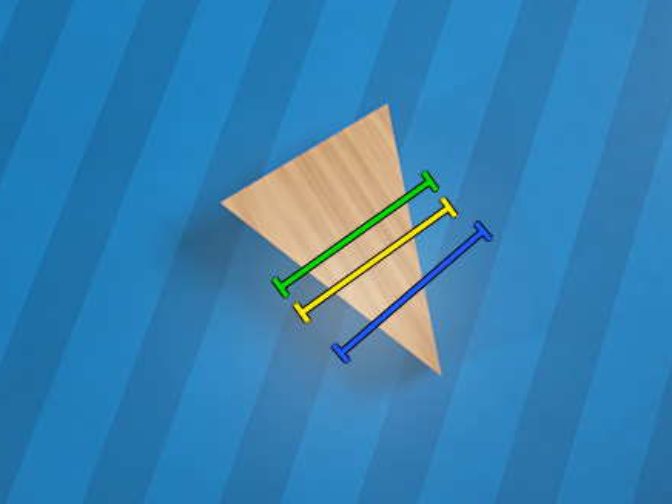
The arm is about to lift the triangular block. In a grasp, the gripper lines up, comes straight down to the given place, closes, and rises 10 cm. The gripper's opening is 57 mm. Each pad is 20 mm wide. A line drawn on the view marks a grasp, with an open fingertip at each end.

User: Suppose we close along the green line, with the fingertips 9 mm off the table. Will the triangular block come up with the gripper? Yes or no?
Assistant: Yes
